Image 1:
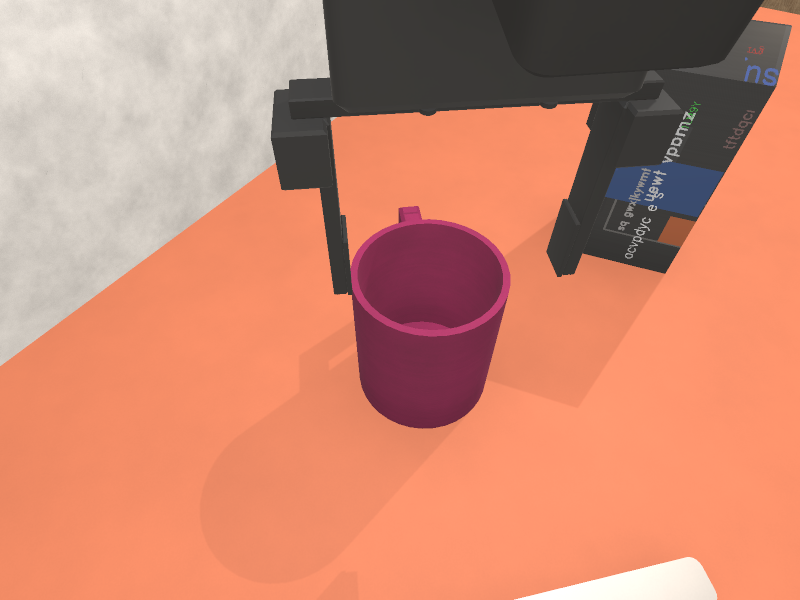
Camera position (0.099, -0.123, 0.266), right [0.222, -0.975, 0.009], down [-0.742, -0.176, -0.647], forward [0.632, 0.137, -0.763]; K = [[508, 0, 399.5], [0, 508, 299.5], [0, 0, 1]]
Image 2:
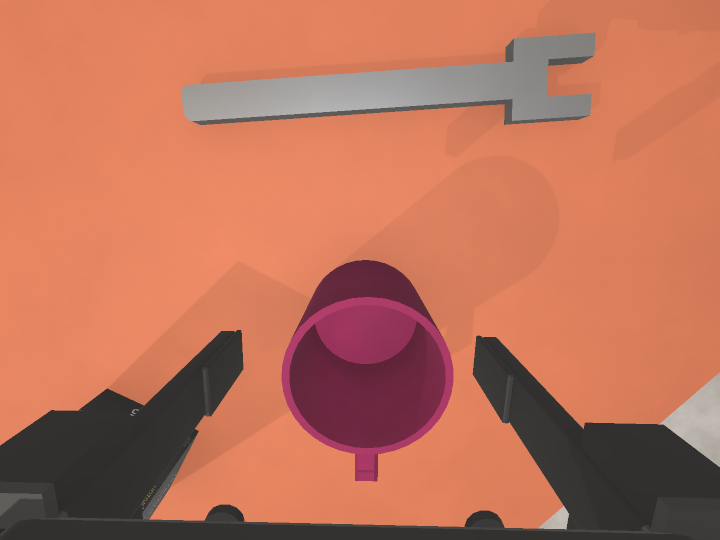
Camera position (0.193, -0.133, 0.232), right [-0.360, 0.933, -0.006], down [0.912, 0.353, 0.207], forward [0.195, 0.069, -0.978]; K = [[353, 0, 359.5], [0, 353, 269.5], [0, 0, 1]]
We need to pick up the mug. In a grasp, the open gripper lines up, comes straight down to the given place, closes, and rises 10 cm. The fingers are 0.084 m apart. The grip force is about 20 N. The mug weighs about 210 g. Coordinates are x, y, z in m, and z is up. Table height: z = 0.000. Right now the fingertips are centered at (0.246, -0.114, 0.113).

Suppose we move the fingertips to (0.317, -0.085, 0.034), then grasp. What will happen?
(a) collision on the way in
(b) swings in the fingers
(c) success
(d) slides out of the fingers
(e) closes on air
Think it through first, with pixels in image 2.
Open fingertips: (294, 410) and (428, 413)
Their height above the table: 0.034 m
Way in: clear.
The fingers overlap it by 0.042 m from their tips.
Width at the pads: 0.011 m
Once gripped, the pads press on it head-on.
Weight: about 210 g
Center of mass: (366, 345), 0.049 m horizontally from the middle of where it's gripped
The pads can hold that.
Answer: c

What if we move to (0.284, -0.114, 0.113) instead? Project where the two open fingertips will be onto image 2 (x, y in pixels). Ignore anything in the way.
(213, 436) and (431, 441)

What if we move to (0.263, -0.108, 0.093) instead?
(259, 369) and (454, 373)

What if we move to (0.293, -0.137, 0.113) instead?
(150, 437) and (368, 442)
